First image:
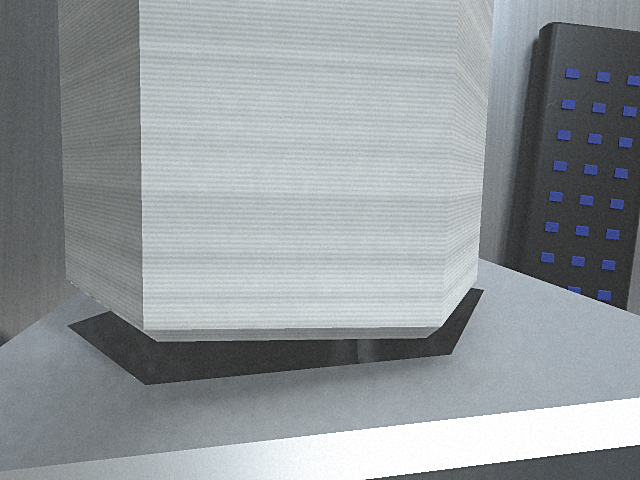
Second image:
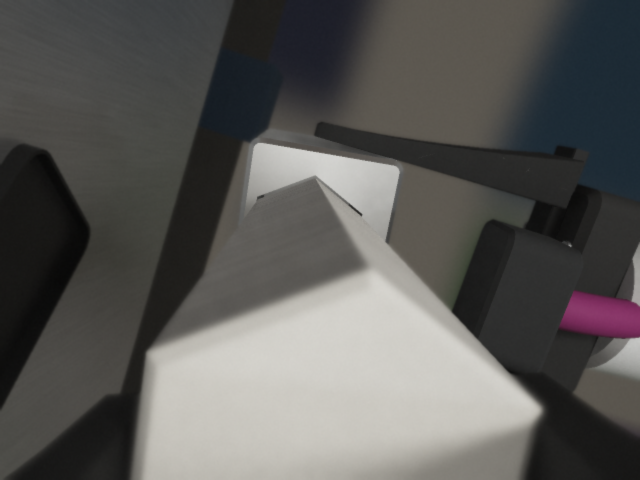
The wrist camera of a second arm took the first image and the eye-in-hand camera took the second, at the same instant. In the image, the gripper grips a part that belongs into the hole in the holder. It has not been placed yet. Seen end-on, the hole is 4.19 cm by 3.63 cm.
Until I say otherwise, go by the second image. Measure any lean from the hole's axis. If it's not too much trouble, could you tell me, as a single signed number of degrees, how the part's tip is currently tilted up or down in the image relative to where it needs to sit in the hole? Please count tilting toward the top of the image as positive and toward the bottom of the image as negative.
-4.6°

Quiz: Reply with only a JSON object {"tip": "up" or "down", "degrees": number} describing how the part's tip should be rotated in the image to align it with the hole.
{"tip": "up", "degrees": 4.6}

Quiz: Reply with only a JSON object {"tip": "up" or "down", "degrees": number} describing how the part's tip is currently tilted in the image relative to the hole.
{"tip": "down", "degrees": 4.6}
